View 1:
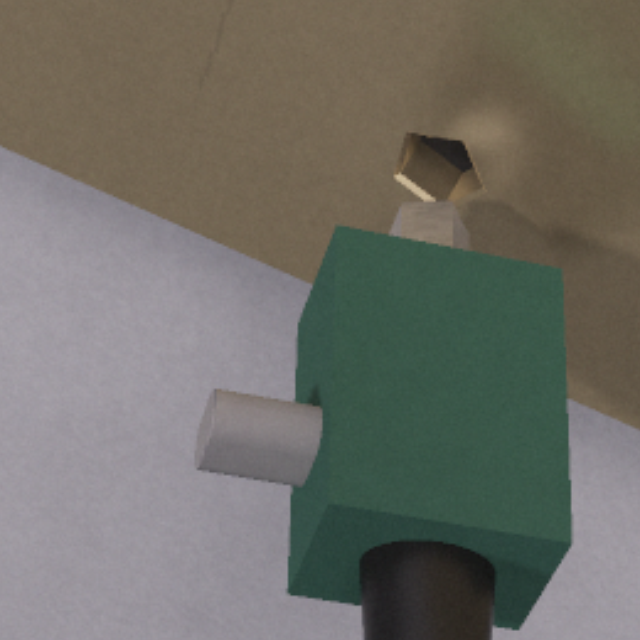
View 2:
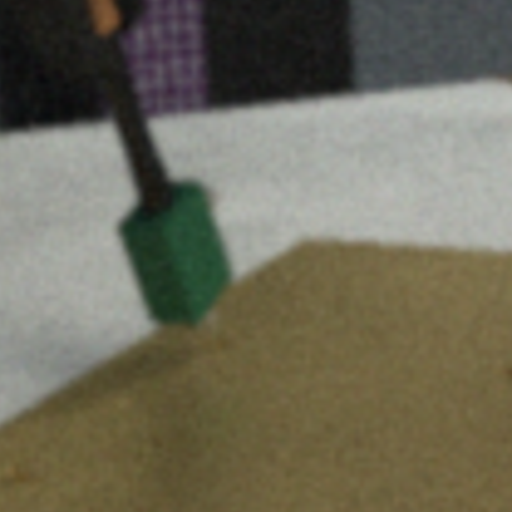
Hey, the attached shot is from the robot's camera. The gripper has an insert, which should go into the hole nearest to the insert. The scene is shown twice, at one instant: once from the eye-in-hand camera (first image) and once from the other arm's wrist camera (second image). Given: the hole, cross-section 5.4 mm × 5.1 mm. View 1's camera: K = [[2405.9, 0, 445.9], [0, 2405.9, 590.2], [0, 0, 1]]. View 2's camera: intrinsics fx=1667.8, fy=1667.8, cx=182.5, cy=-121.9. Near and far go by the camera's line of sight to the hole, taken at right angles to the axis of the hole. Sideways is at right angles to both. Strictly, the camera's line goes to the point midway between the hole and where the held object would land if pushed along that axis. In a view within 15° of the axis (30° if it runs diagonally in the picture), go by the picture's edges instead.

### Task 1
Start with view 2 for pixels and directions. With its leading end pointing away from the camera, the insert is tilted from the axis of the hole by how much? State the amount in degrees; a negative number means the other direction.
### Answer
17.8
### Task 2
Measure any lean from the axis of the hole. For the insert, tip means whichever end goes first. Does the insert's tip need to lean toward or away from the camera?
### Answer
It needs to lean toward the camera.
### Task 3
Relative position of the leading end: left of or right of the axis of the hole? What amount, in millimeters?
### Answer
Left, 1.8 mm
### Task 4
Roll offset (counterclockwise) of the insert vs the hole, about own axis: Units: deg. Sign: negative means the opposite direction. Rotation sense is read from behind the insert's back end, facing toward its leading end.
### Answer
-4.6
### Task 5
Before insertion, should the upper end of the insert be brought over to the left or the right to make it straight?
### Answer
right
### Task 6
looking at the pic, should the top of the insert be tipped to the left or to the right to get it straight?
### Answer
right
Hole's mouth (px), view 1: (438, 171)
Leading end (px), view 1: (428, 223)
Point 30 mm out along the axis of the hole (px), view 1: (239, 507)
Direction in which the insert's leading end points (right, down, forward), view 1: [0.00, -0.84, 0.54]
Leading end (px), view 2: (202, 327)
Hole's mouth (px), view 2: (214, 342)
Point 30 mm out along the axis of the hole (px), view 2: (204, 165)
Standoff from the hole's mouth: 2.7 mm
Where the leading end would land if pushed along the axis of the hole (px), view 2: (203, 343)
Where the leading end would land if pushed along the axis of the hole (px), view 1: (444, 196)
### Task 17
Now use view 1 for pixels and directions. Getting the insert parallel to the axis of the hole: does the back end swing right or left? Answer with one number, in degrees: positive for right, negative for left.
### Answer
-22.4
